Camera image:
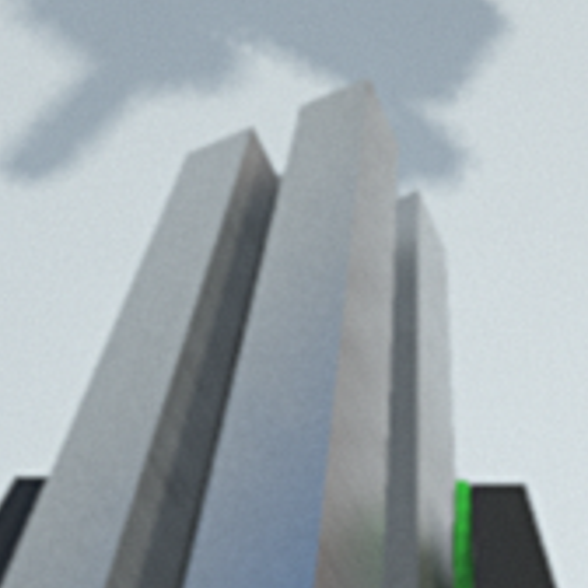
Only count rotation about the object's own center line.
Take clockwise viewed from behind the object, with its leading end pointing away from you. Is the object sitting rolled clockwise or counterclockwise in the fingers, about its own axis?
counterclockwise
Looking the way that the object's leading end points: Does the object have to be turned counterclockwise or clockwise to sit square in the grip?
clockwise
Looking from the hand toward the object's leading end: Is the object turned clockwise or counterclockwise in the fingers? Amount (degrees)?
counterclockwise, 24 degrees
